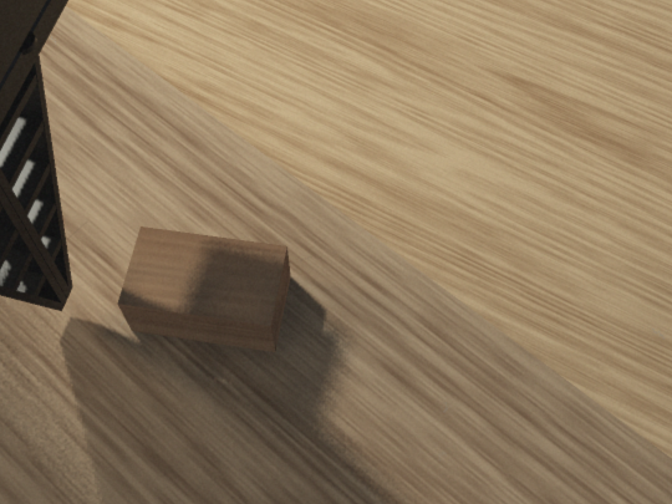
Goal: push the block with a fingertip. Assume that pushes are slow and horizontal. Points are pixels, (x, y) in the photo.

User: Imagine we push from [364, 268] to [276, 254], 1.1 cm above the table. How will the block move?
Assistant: It slides, and turns counterclockwise by about 5° (seen from above).
